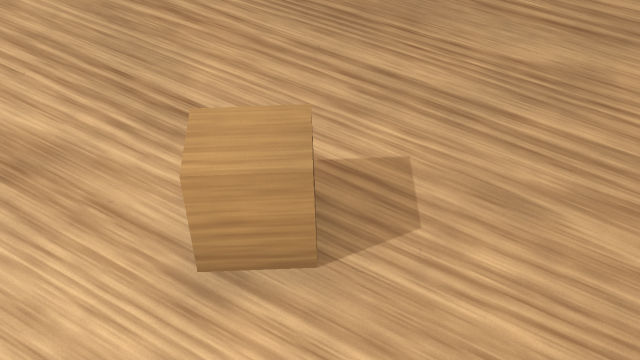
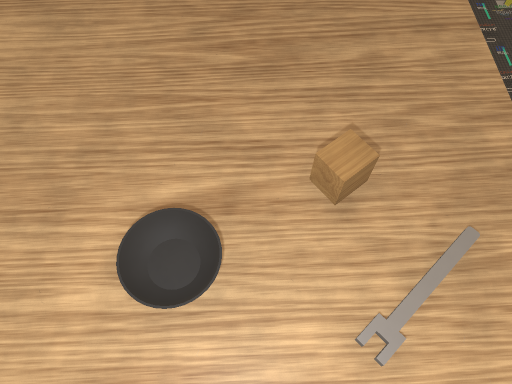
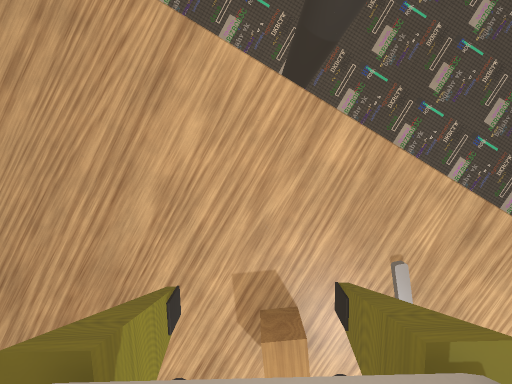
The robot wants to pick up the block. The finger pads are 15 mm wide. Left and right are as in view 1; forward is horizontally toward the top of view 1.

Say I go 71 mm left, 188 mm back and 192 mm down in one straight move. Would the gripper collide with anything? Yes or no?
No
